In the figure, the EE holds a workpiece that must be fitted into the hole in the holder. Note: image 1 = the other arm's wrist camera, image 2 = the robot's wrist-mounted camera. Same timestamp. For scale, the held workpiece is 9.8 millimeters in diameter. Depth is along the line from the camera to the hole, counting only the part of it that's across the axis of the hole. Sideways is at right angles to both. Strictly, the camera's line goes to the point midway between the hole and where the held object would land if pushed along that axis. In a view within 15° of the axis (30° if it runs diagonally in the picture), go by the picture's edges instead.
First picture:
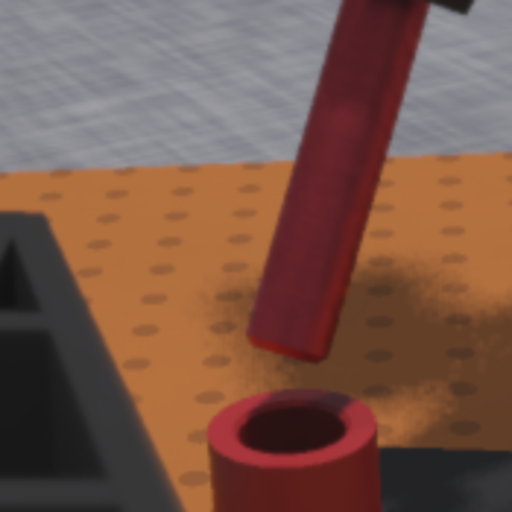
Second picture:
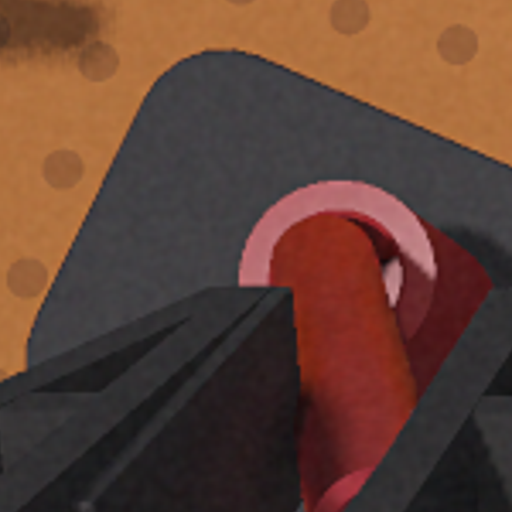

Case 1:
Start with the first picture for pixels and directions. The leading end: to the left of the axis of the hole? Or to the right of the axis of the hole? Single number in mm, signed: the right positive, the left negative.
0

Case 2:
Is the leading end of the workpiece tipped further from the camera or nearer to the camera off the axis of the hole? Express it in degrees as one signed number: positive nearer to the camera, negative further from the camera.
24

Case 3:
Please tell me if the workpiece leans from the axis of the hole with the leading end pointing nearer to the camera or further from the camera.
Nearer

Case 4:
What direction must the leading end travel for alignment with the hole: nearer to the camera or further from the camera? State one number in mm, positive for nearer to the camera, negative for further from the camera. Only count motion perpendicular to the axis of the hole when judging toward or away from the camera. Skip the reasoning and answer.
1

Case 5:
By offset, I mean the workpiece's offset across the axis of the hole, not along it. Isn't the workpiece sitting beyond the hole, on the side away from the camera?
Yes

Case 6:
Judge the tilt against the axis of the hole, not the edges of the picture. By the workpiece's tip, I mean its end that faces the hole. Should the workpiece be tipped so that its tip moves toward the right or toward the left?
Its tip should move toward the right.
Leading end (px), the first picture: (283, 354)
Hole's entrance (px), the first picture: (291, 426)
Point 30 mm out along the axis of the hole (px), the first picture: (274, 178)
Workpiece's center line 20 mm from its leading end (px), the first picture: (333, 183)
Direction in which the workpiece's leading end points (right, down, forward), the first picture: [-0.28, 0.96, -0.03]
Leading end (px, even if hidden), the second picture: (323, 262)
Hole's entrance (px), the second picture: (337, 276)
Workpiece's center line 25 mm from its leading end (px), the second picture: (341, 342)
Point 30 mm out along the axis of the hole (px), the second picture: (242, 225)
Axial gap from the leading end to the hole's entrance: 9 mm
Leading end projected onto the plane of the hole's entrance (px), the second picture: (347, 275)
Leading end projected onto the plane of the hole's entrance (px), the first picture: (288, 423)

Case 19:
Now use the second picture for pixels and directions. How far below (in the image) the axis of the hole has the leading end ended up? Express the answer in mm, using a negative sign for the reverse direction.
-1

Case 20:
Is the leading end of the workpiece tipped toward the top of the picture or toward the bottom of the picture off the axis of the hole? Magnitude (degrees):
12° up

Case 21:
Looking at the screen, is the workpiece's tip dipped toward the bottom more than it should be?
No
